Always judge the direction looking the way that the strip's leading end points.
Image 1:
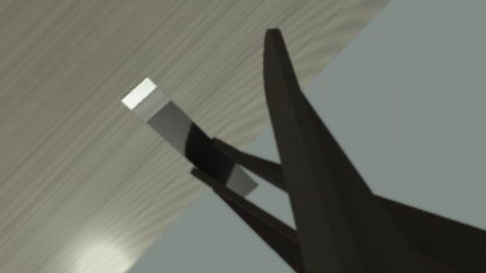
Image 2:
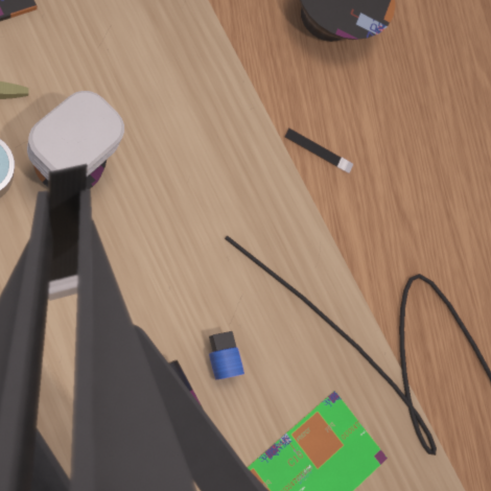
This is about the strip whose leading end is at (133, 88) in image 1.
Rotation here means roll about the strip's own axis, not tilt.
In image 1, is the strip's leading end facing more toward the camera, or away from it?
toward

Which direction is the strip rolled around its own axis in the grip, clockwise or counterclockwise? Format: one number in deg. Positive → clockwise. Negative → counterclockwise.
-18.2

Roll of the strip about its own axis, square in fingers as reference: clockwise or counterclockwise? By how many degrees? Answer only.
18.2 degrees counterclockwise
